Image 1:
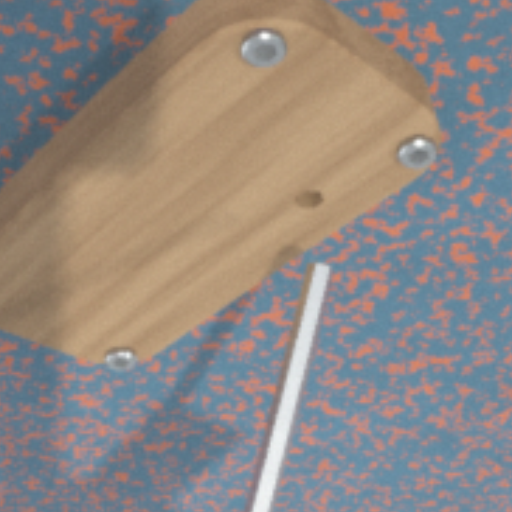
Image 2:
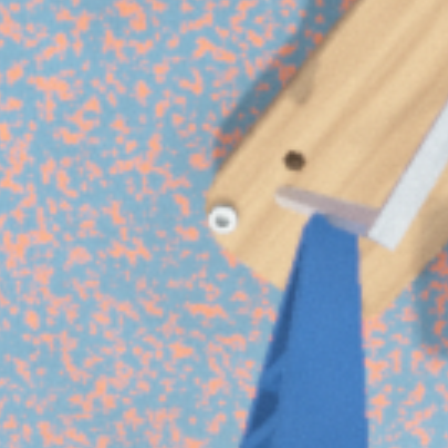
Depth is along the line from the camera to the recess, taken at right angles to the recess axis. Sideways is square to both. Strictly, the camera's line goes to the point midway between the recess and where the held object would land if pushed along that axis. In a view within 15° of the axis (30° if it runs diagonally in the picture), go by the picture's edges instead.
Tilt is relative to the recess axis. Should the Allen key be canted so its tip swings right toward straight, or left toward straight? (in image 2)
Right

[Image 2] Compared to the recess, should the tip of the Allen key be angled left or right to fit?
Right.

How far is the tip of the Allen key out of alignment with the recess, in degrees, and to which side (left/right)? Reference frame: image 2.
9 degrees, left

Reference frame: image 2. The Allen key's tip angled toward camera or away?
away
